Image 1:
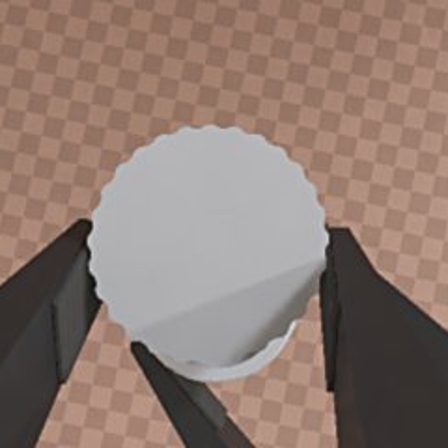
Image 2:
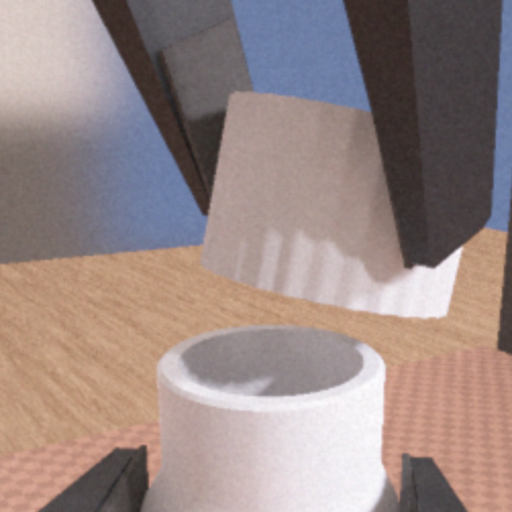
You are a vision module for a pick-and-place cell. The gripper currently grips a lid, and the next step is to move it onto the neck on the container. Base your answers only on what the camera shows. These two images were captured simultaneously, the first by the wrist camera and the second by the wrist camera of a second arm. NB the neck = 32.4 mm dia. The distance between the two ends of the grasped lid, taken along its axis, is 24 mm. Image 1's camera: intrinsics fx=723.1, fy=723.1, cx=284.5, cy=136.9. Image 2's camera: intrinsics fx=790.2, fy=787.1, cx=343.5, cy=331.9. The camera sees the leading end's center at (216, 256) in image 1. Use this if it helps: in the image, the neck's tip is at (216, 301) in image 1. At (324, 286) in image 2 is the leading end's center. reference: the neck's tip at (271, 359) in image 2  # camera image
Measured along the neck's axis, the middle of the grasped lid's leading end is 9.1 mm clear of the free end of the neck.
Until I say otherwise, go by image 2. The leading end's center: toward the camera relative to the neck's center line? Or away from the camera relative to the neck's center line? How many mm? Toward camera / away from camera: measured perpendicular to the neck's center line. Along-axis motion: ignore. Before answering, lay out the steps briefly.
Leading end at (324, 286), neck at (271, 359)
Gap along the axis ≈ 9.1 mm
Pushed straight on, it lands at (323, 344)
Its miss has a component of 15.8 px away from the camera
Scale that way ≈ 2.39 px/mm
Offset = 15.8 / 2.39 = 6.6 mm
=> Away, 6.6 mm
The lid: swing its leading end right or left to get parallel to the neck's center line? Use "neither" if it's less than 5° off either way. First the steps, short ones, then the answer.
Leading end at (324, 286)
20 mm back along its center line: (352, 151)
If it were straight, that would be at (327, 149)
The difference has a component of 26.0 px right
At about 7.05 px/mm, that's 26.0 / 7.05 = 3.7 mm
Its rear end leans asin(3.7 / 20) = 11° that way, so its leading end points left
=> Right
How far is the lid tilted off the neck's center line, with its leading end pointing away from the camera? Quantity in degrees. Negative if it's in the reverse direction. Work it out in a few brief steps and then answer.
If it were straight, the lid would be seen about 74° from end-on
It's seen about 83° from end-on
Its rear end leans 83 - 74 = 9° away from the camera, so its leading end points toward the camera
=> -9
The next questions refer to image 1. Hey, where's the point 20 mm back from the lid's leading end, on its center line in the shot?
(210, 242)
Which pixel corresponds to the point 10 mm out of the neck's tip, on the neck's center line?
(211, 311)
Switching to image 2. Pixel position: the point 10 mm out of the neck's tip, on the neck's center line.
(271, 292)
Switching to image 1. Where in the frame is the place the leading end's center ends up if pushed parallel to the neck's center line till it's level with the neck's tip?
(219, 250)
